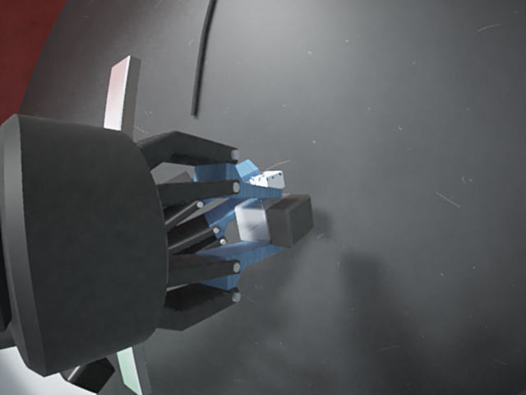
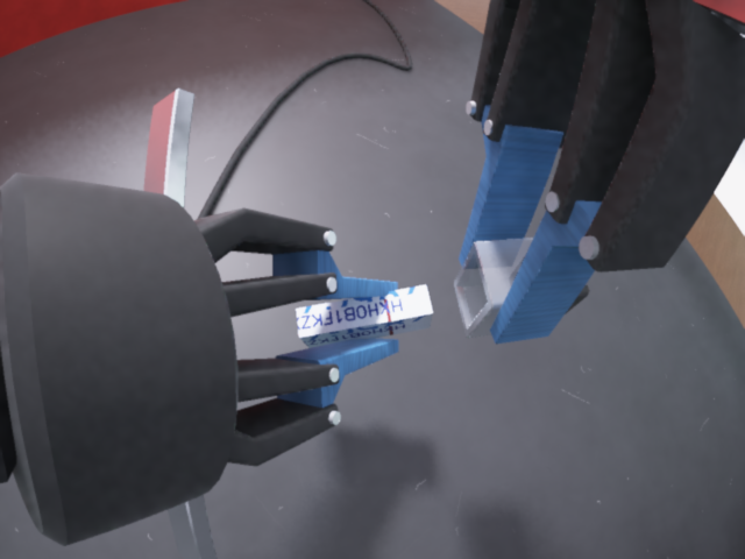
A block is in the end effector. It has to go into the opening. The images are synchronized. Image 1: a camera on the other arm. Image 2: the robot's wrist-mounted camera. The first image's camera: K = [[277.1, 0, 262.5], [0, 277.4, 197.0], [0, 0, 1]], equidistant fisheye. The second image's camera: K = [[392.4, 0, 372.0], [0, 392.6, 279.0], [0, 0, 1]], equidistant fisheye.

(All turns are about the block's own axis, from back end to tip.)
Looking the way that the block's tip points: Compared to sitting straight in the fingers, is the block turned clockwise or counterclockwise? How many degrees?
Counterclockwise, 24.0 deg
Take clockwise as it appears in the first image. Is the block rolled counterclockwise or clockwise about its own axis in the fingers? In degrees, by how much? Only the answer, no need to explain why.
Clockwise, 24.0 deg
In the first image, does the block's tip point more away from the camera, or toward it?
Toward
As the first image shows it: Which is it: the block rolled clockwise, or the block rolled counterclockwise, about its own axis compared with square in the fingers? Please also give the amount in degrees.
Clockwise, 24.0 deg
